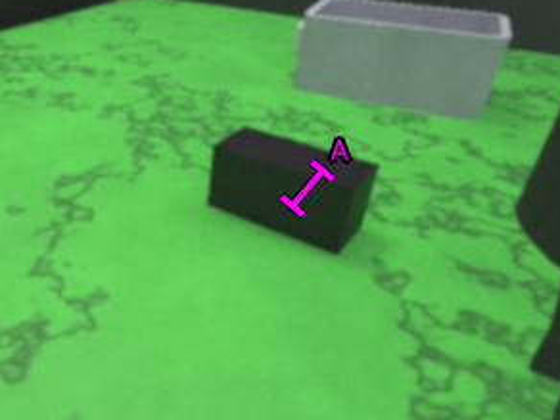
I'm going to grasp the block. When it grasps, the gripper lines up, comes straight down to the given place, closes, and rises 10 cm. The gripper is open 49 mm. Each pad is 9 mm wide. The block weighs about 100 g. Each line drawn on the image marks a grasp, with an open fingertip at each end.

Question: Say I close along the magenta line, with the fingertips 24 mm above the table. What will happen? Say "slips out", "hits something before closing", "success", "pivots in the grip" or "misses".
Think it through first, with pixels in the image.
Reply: Open fingertips: [292, 205] and [322, 170]
Way in: clear.
The fingers overlap it by 16 mm from their tips.
Width at the pads: 37 mm
Once gripped, the pads press on it about 5° from head-on.
Weight: about 100 g
Center of mass: [287, 186], 12 mm horizontally from the middle of where it's gripped
The pads can hold that.
Answer: success
